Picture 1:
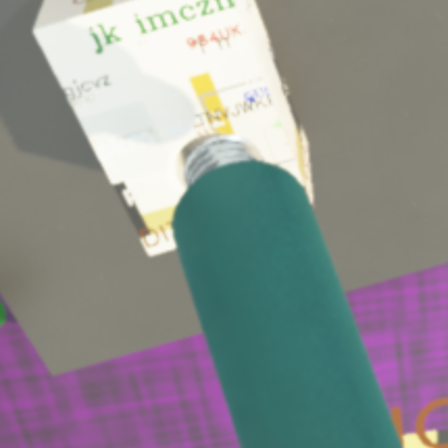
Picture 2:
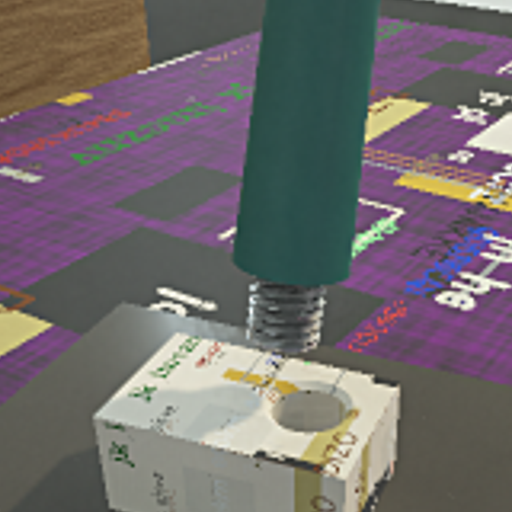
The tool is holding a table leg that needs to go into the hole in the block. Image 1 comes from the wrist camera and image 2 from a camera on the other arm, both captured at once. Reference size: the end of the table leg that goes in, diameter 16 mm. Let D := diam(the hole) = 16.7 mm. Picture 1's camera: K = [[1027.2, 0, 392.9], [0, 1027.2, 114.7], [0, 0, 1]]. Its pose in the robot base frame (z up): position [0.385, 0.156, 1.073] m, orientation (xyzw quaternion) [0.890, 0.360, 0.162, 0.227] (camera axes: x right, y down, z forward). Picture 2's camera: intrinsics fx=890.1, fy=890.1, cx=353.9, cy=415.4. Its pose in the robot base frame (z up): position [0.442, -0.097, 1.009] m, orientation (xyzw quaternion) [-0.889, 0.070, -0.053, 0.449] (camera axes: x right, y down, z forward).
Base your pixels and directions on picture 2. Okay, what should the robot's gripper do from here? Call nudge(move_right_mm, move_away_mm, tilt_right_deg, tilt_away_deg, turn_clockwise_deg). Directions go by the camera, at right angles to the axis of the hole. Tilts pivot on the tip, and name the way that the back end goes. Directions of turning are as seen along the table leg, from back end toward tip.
nudge(5.6, -7.7, -7, -9, 0)
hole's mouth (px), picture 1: (214, 171)
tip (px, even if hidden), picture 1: (223, 167)
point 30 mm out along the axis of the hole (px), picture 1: (211, 264)
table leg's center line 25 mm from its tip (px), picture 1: (250, 245)
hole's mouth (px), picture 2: (308, 405)
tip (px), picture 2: (282, 339)
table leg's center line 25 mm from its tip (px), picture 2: (296, 227)
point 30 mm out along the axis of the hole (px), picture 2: (309, 283)
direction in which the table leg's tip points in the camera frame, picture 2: [-0.15, 0.88, 0.44]
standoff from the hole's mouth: 12.3 mm
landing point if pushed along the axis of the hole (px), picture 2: (283, 386)
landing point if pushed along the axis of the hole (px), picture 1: (224, 133)
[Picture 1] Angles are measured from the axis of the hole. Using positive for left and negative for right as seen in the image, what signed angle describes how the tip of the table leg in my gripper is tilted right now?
12°
